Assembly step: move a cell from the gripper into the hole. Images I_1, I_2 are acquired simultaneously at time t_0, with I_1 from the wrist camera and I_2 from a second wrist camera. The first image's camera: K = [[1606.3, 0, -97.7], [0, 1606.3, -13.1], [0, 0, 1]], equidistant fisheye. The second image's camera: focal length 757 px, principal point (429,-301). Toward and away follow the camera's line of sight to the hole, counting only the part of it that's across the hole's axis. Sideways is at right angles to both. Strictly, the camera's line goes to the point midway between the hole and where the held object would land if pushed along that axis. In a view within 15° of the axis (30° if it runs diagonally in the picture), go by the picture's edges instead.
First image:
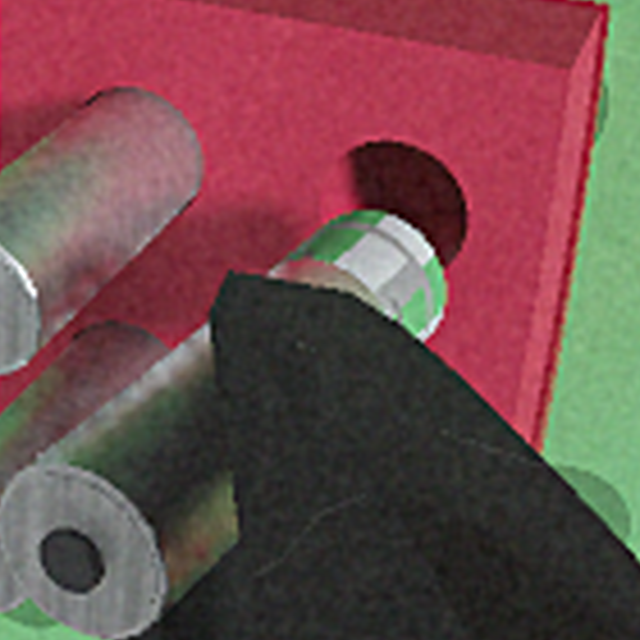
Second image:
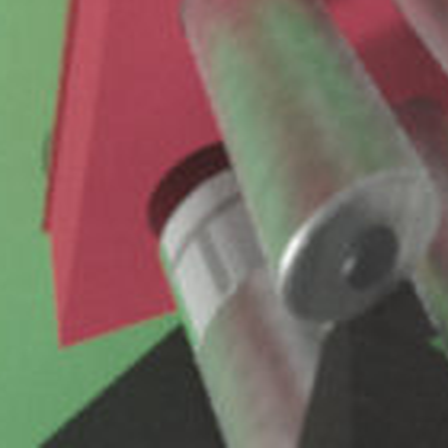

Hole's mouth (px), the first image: (393,212)
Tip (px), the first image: (375,280)
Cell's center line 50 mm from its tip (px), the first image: (76,556)
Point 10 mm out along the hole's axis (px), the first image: (361,258)
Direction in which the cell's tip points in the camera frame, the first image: [0.63, -0.24, 0.74]
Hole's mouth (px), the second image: (209,192)
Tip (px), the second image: (222,216)
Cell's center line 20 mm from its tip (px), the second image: (299,388)
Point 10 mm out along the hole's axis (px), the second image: (231,263)
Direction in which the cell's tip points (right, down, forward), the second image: [-0.58, -0.30, 0.76]
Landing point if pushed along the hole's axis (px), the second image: (207,168)
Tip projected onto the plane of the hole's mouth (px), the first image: (397,248)
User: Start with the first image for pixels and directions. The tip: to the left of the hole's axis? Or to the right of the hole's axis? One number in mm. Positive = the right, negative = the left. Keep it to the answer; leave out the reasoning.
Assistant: 2.3
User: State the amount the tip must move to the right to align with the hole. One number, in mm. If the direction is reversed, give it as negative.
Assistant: -2.3
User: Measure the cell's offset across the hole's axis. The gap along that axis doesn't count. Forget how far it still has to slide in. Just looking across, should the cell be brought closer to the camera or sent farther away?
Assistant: closer
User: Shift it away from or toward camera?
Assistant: Toward
